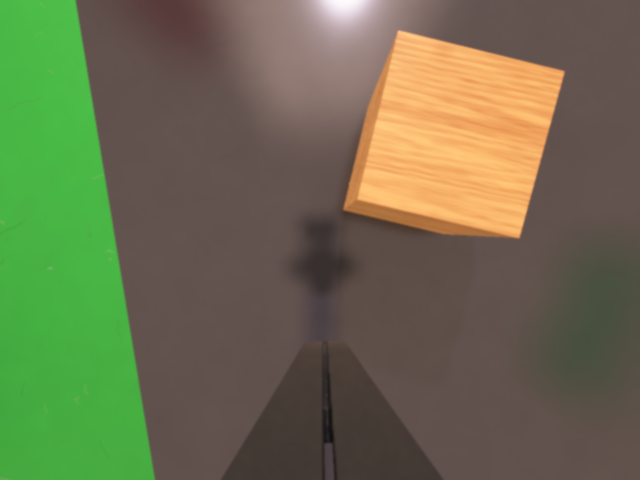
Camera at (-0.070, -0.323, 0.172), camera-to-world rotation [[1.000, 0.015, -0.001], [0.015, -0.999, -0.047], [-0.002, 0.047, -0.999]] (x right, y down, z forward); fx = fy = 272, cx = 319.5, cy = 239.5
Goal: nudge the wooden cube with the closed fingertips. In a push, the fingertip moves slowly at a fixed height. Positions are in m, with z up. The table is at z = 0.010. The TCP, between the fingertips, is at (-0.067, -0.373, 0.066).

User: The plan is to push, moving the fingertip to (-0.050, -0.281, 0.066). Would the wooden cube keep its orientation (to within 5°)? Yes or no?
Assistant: No
